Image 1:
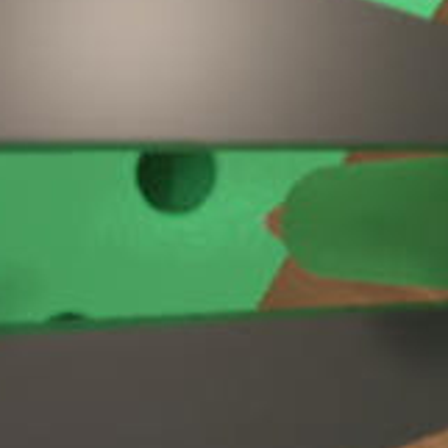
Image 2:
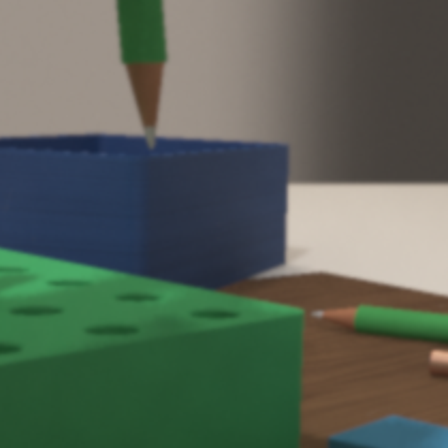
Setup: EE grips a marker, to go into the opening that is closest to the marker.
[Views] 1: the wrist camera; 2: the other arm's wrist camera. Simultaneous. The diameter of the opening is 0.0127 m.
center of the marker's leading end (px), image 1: (264, 221)
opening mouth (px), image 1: (177, 172)
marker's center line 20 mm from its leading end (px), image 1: (323, 222)
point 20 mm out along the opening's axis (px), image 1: (221, 180)
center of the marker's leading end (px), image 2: (151, 147)
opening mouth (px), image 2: (138, 296)
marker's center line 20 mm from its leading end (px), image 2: (145, 72)
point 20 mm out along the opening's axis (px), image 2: (139, 224)
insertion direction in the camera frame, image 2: [-0.05, 0.99, 0.11]
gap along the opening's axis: 4.11 cm
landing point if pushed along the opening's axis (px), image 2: (149, 298)
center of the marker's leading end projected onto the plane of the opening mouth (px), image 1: (165, 197)
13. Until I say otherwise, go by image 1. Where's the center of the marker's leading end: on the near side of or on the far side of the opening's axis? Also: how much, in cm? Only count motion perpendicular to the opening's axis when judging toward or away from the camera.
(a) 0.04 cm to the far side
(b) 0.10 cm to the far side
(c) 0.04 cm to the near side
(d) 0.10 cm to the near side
d
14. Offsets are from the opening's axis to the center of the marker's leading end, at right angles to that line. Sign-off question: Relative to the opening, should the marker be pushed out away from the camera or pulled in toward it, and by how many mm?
Out away from the camera, 1.0 mm
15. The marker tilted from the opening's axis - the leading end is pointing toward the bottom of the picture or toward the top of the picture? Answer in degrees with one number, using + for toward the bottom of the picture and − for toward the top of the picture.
4
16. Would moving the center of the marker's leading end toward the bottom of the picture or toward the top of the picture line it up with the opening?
up
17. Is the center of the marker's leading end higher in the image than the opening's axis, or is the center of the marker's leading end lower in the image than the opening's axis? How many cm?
0.40 cm lower
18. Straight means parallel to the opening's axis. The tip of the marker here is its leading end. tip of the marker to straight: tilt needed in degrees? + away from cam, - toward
-3°
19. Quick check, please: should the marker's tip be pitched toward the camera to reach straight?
Yes
